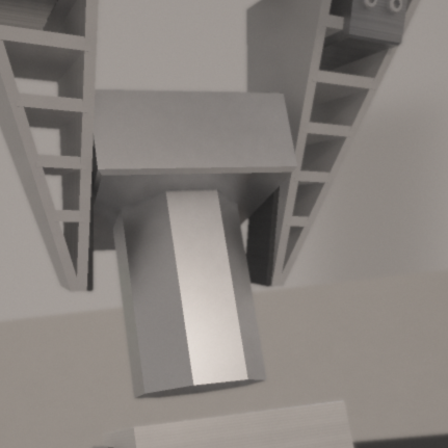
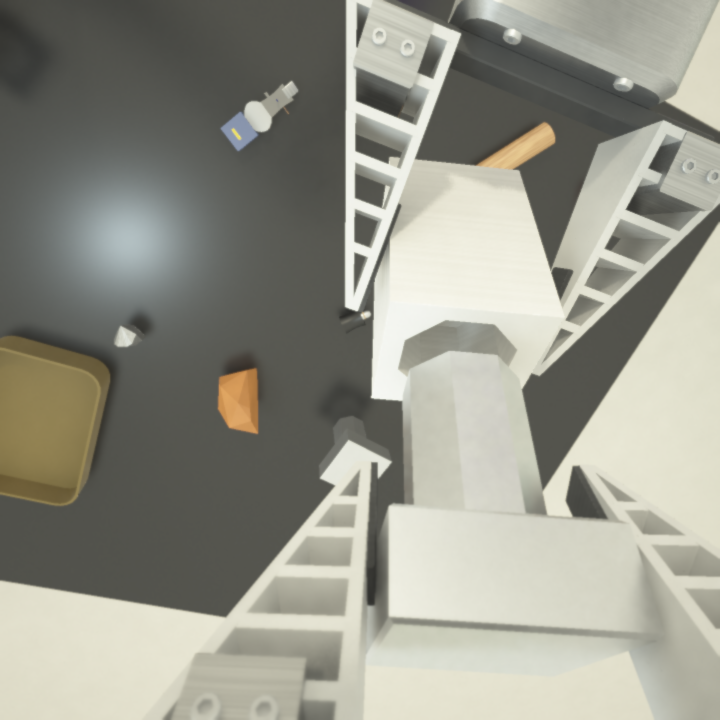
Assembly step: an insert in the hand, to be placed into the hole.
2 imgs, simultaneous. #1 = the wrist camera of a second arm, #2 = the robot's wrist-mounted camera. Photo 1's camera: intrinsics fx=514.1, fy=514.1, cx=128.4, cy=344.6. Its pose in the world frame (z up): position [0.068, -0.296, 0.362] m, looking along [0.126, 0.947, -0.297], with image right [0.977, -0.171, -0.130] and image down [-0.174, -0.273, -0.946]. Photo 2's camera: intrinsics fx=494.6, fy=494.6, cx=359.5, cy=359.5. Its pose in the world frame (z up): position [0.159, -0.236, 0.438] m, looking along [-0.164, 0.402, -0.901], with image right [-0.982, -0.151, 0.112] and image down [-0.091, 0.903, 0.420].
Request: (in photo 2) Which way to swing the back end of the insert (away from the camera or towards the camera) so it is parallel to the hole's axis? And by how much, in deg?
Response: 0°

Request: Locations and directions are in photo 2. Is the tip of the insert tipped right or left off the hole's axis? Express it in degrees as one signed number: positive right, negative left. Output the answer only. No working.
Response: 0

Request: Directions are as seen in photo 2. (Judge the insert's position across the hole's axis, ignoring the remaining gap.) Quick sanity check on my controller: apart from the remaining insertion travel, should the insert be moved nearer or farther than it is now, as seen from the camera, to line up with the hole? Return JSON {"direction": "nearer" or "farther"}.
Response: {"direction": "nearer"}

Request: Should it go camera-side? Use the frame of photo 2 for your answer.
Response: Yes.
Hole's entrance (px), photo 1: [211, 418]
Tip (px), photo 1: [198, 389]
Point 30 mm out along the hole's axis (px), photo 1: [195, 308]
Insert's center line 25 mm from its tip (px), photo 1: [186, 301]
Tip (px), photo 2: [459, 387]
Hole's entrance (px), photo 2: [455, 359]
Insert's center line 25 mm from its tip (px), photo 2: [466, 459]
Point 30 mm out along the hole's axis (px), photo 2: [464, 443]
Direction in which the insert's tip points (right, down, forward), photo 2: [0.04, -0.77, 0.63]
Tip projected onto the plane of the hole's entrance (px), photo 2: [456, 366]
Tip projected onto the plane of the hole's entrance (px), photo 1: [203, 419]
